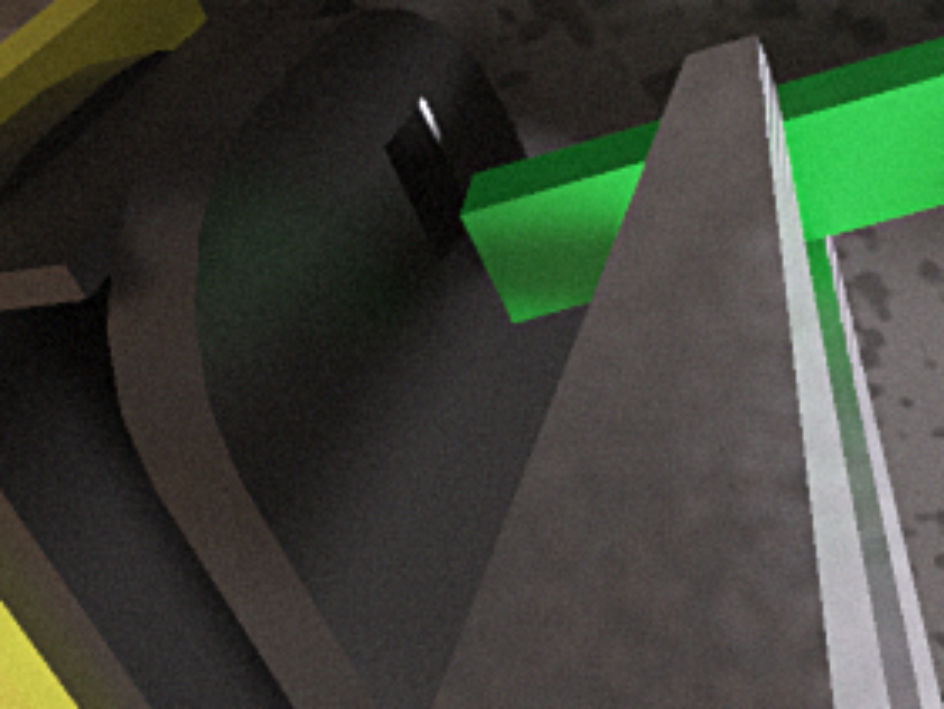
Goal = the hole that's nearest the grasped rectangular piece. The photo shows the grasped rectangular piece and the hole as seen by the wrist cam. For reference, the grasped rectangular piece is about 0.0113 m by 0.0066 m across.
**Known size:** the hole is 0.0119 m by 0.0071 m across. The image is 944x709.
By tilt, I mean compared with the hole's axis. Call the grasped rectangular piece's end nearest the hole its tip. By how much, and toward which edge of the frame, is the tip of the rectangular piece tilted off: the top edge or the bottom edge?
7.9° toward the bottom edge

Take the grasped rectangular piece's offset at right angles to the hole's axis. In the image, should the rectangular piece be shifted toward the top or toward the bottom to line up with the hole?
Toward the top

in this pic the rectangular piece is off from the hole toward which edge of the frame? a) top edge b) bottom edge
b

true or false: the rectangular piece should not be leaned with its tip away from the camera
false

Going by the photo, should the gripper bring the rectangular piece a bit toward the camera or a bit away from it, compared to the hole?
A bit toward the camera, 1.5 mm.
